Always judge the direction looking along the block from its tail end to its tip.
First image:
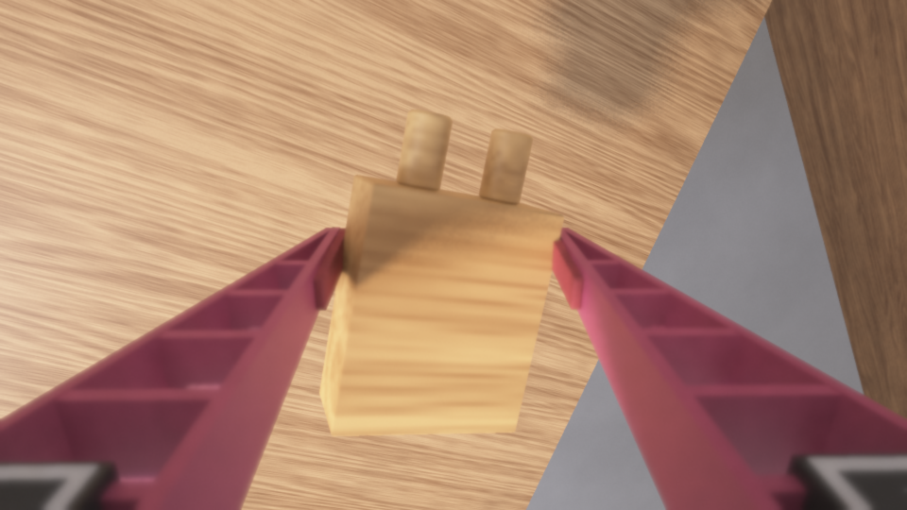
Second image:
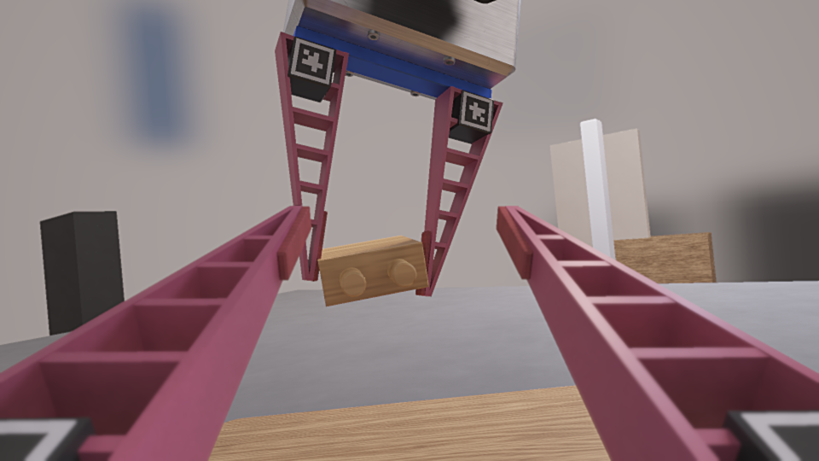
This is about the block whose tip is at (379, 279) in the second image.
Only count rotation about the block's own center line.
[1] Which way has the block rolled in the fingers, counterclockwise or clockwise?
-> clockwise
